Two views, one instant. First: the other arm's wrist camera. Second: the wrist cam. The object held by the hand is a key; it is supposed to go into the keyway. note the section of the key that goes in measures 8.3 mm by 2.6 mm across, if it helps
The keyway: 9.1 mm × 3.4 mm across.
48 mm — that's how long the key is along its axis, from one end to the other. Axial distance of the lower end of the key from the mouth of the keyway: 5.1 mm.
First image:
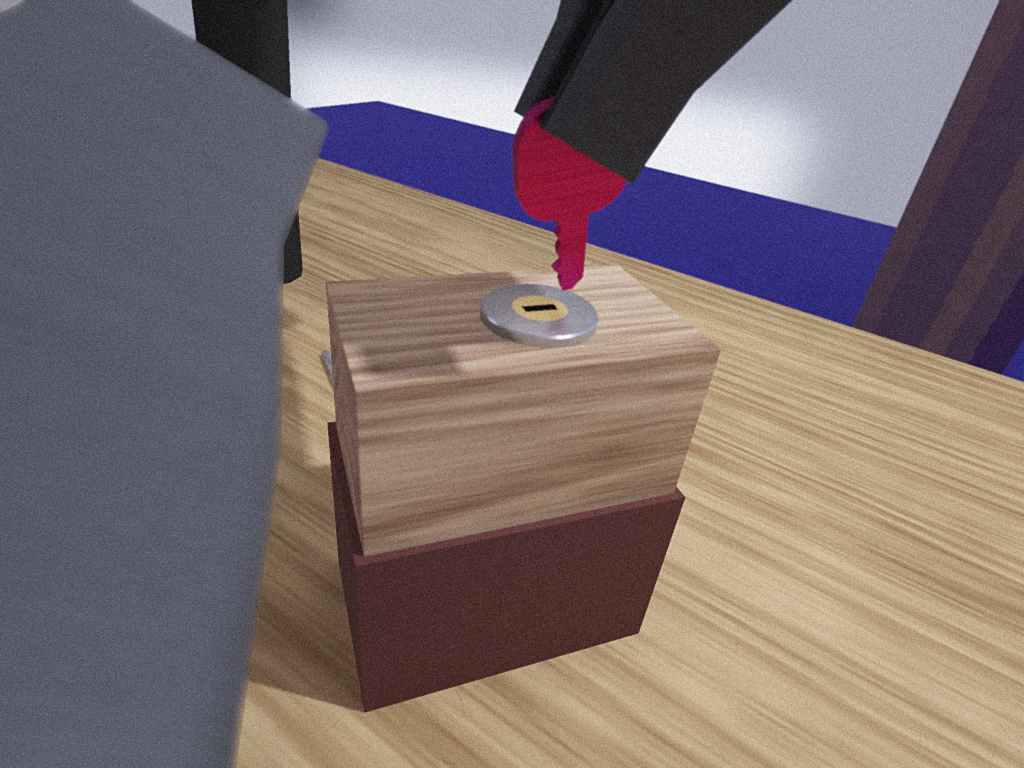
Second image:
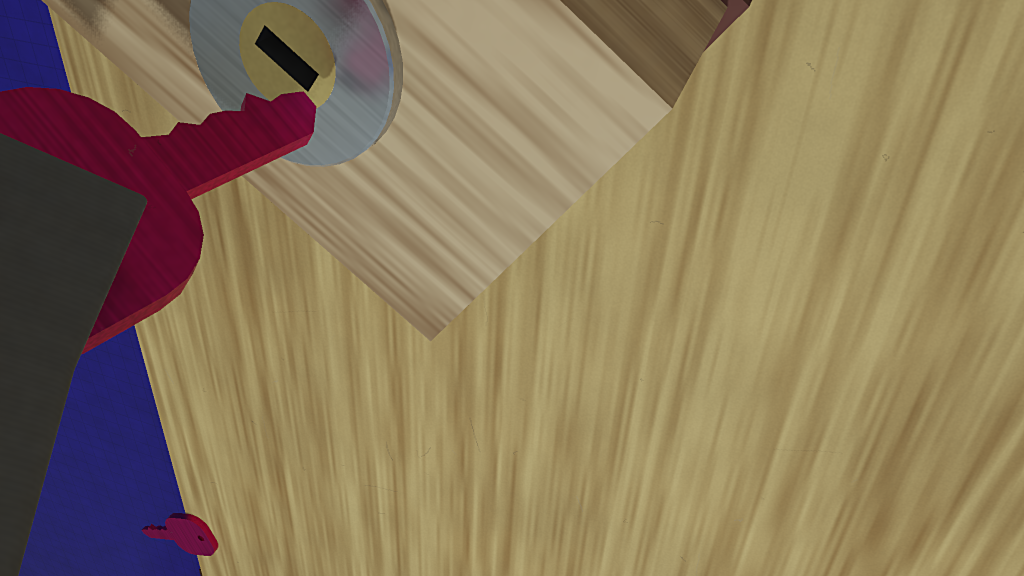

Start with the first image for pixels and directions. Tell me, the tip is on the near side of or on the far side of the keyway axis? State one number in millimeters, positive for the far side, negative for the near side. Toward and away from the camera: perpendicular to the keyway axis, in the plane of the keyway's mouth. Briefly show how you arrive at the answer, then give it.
The first image: tip at (565,287), keyway at (539,308)
The second image: tip at (306,105), keyway at (286,58)
Let g be the gap along the axis, d the offset away from the first image's camera, and s the offset to the right in the first image
s ≈ 5.7 mm
In the first image it looks 6.1 mm out along the axis: 0.9 g + 0.43 d - 0.01 s = 6.1
In the second image it looks 0.7 mm out along the axis: 0.63 g - 0.78 d + 0.03 s = 0.7
Solving: g = 5.2 mm, d = 3.5 mm
Final answer: +3.5

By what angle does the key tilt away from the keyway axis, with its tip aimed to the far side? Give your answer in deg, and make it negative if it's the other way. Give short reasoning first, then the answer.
If it were straight, the key would be seen about 66° from end-on
It's seen about 52° from end-on
Its tail end leans 66 - 52 = 14° to the near side, so its tip points to the far side
Final answer: +14

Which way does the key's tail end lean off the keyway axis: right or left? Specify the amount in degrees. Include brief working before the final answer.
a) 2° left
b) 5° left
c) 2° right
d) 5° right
Tip at (565,287)
30 mm back along its center line: (572,179)
If it were straight, that would be at (584,167)
The difference has a component of 11.0 px left
At about 4.44 px/mm, that's 11.0 / 4.44 = 2.5 mm
Its tail end leans asin(2.5 / 30) = 5° that way, so its tip points right
Final answer: b

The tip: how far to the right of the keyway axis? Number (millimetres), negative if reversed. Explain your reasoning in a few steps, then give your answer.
Tip at (565,287), keyway at (539,308)
Gap along the axis ≈ 5.1 mm
Pushed straight in, it lands at (562,305)
Its miss has a component of 22.1 px right
Scale that way ≈ 3.87 px/mm
Offset = 22.1 / 3.87 = 5.7 mm
Final answer: +5.7
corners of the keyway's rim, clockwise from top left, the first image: (521,306), (553,303), (558,309), (525,312)
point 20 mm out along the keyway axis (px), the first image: (550,232)
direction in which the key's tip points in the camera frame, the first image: [0.02, 0.68, 0.73]
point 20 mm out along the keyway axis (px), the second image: (185,111)
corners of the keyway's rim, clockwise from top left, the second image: (264,24), (319,74), (308,92), (254,43)
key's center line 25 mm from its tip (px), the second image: (128,181)
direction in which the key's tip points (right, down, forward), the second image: [0.58, -0.47, 0.67]
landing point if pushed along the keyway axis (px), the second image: (328,91)
